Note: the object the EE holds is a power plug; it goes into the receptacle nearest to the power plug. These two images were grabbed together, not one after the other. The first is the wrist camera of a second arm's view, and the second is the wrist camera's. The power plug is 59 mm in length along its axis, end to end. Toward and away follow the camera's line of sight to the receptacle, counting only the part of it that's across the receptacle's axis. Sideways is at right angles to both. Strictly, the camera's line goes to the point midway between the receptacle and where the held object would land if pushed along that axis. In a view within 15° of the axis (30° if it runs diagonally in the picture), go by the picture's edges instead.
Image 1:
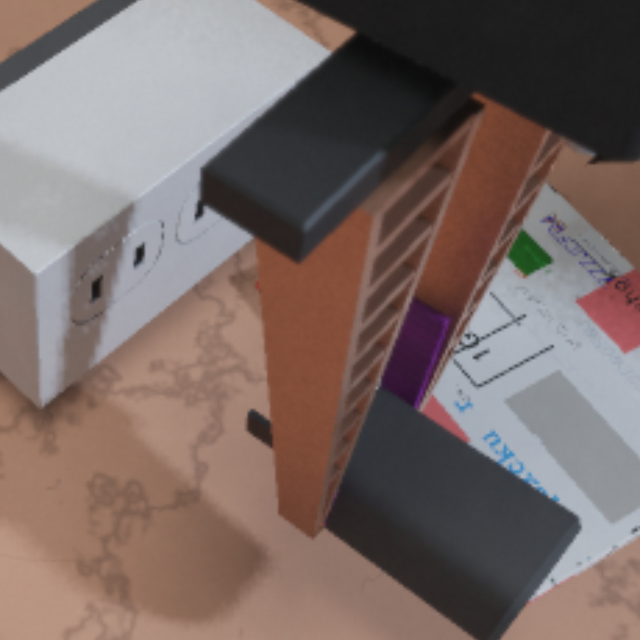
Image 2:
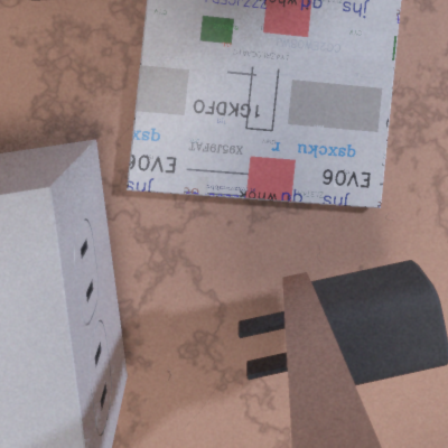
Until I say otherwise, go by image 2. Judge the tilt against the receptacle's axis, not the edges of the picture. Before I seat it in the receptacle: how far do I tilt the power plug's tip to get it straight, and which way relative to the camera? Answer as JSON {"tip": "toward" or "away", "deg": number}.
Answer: {"tip": "toward", "deg": 6}
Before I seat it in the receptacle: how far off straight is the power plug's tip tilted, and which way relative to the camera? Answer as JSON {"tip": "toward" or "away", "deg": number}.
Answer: {"tip": "away", "deg": 6}
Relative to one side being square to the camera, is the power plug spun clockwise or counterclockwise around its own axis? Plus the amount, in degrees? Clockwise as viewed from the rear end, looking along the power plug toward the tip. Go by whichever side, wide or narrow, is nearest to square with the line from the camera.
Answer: Counterclockwise, 33°
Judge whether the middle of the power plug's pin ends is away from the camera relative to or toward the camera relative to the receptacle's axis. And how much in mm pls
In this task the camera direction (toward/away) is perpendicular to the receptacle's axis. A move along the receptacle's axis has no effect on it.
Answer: Toward, 1.0 mm
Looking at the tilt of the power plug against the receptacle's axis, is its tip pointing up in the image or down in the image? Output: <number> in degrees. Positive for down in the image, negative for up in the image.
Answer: +1
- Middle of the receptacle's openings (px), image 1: (118, 272)
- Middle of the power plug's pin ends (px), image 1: (267, 397)
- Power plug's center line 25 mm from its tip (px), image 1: (374, 472)
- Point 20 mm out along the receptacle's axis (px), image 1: (185, 330)
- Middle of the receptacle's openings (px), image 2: (100, 375)
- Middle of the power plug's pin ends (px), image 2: (242, 350)
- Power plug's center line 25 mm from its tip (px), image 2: (322, 332)
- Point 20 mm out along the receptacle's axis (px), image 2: (168, 361)
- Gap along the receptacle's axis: 42.5 mm
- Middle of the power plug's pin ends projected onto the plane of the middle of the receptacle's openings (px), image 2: (100, 378)
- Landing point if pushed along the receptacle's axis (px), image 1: (118, 269)
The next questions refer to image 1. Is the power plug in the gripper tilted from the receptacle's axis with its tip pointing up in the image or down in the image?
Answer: Down
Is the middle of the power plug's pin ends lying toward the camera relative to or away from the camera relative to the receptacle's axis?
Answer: Toward
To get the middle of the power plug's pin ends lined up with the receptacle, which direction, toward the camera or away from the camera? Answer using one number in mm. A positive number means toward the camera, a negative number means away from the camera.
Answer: -1.1
